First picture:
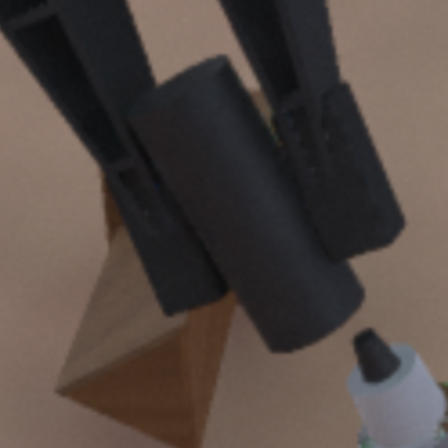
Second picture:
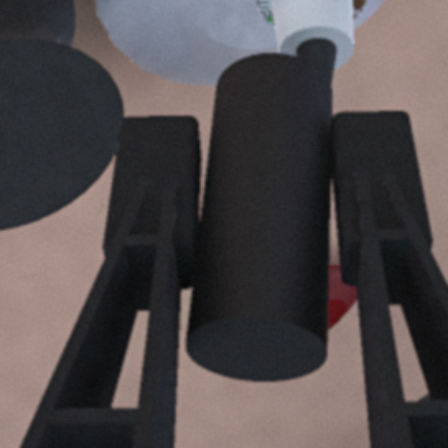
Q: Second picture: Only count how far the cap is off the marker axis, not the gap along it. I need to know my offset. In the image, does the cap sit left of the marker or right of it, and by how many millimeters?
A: Left of it, 6.3 mm

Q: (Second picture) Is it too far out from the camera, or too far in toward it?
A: Too far in toward the camera, 3.1 mm.

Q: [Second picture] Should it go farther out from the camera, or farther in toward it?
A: Farther out from the camera, 3.1 mm.

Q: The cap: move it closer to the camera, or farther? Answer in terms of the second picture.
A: Farther

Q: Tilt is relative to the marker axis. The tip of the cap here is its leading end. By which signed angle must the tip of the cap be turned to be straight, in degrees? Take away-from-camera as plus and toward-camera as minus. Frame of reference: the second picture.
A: -7°

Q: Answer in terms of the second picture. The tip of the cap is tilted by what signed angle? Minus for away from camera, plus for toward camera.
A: -7°

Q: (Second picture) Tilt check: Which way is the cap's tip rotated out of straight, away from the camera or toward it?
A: The tip is rotated 7° away from the camera.

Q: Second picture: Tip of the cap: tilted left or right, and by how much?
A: Right by 5°

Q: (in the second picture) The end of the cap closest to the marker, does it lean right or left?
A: It leans right.

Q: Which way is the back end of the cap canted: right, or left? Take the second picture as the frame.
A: It's canted left.
